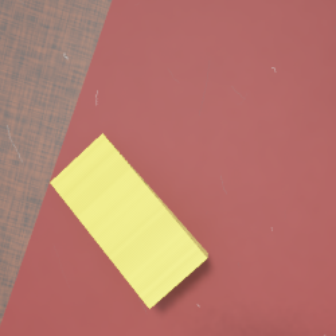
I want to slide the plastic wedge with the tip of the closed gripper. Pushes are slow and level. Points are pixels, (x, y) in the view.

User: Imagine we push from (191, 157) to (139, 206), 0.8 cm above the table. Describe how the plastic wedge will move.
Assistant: It slides, and turns counterclockwise by about 25° (seen from above).
